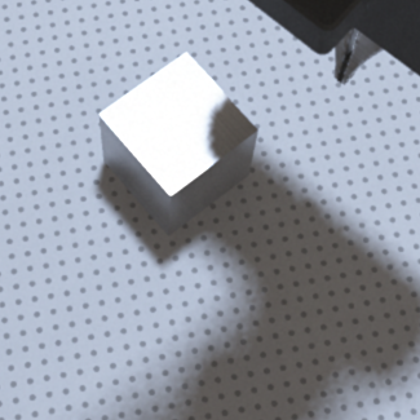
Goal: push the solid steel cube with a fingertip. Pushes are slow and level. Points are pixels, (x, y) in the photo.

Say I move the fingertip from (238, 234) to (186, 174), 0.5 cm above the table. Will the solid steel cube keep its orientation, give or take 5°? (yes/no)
yes
